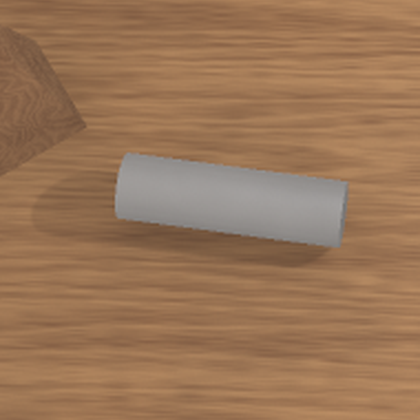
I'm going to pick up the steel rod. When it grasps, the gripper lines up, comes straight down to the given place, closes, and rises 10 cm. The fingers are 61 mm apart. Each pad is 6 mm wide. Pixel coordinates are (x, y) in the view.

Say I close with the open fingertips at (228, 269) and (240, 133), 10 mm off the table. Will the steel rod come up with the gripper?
Yes
